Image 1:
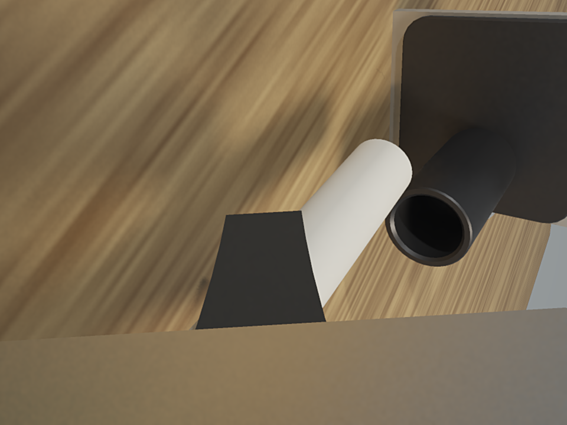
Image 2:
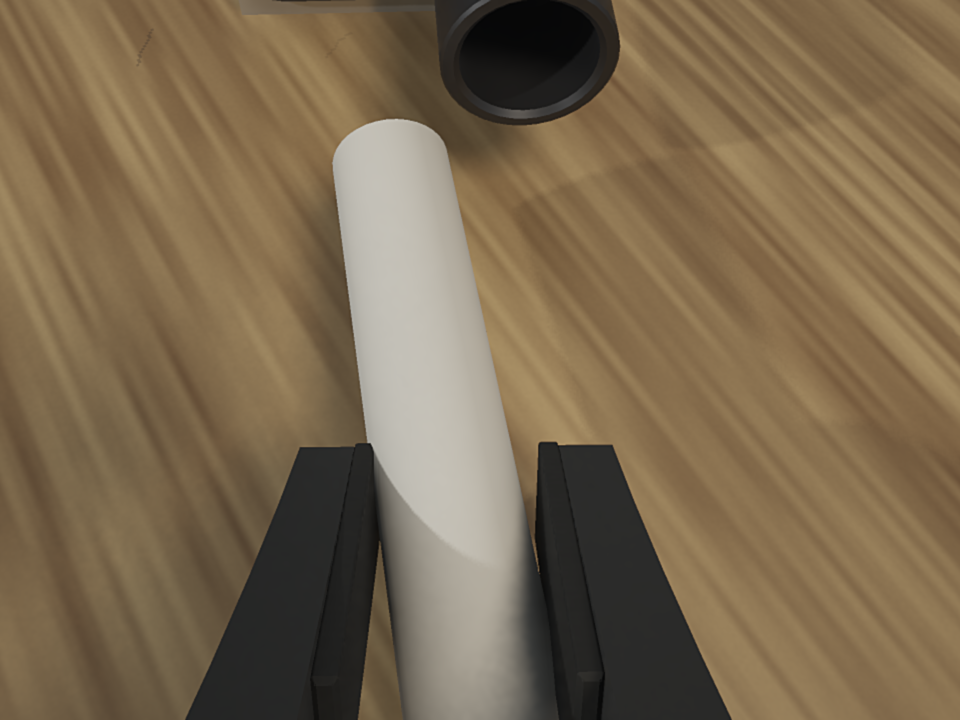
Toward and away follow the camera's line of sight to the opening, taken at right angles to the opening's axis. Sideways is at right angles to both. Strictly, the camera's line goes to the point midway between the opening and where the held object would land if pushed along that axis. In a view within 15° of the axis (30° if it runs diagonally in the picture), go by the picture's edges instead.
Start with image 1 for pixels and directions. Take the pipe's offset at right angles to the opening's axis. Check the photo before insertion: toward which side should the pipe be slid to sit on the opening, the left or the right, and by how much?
The right, 19.1 mm
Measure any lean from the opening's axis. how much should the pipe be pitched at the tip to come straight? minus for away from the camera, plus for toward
-3°
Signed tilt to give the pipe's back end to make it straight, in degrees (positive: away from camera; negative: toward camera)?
-3°
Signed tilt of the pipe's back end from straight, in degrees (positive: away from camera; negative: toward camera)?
+3°
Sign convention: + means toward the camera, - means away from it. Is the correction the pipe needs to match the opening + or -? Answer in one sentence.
The correction is -.
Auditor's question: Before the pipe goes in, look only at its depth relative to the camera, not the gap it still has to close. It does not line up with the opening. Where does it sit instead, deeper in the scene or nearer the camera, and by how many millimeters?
Nearer the camera, 10.6 mm
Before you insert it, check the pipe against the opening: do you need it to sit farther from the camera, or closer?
Farther
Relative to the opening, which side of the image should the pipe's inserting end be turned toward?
Right
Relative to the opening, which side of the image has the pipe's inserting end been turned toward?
Left
